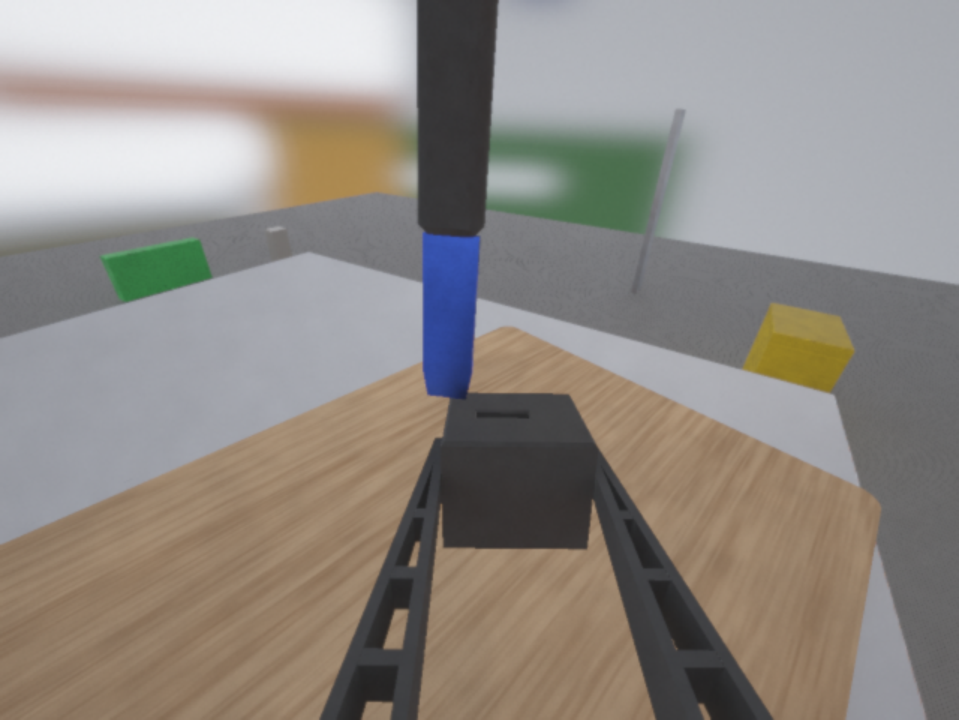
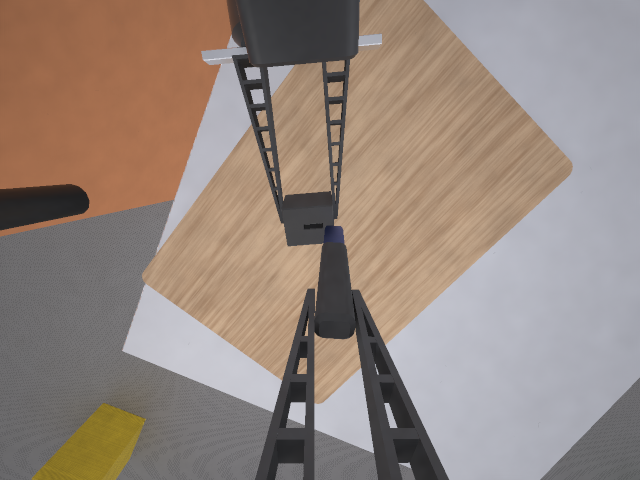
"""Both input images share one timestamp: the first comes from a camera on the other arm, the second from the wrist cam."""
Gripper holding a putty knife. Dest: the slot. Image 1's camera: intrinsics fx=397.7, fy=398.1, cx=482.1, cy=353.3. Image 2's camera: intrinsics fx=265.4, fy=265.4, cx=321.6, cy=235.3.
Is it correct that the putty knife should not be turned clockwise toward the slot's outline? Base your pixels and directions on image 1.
Yes

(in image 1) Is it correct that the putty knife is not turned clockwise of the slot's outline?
No

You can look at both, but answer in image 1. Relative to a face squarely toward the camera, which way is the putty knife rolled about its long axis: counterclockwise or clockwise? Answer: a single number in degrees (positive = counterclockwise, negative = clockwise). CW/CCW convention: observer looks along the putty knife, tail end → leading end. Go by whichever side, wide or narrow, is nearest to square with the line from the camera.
-11

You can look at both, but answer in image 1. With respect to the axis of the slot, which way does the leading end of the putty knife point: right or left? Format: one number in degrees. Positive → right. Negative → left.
-3

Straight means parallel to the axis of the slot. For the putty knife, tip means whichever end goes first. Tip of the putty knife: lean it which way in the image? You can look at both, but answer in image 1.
Right

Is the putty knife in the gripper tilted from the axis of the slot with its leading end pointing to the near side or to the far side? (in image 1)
Far side

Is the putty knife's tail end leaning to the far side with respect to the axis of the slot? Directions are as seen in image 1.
No

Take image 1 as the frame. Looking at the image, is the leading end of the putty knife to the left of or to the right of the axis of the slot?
Left

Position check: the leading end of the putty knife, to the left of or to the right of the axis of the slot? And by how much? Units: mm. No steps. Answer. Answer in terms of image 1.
Left, 16.0 mm

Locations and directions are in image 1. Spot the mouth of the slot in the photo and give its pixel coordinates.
(502, 414)

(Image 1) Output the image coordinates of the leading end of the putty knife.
(447, 396)

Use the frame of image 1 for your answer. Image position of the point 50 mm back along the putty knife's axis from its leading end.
(452, 210)

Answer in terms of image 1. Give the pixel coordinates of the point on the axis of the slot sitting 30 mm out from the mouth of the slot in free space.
(505, 312)

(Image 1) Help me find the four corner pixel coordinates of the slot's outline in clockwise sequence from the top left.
(476, 410), (527, 411), (529, 417), (476, 416)

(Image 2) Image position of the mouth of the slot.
(313, 226)

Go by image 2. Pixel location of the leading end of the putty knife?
(333, 226)

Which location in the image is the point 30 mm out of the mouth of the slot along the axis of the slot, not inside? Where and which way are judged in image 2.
(313, 245)

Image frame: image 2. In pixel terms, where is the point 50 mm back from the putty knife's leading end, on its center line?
(334, 253)

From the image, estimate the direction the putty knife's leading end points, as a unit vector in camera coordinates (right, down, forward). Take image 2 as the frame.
[0.04, -0.36, 0.93]

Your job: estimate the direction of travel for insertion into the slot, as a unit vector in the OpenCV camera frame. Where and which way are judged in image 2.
[-0.02, -0.47, 0.88]

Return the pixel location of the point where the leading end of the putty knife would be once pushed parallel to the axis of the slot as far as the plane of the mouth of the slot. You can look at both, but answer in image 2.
(333, 223)

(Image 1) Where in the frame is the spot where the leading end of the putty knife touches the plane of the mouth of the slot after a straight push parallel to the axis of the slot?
(447, 415)

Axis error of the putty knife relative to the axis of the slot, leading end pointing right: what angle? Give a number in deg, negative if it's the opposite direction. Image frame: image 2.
+3
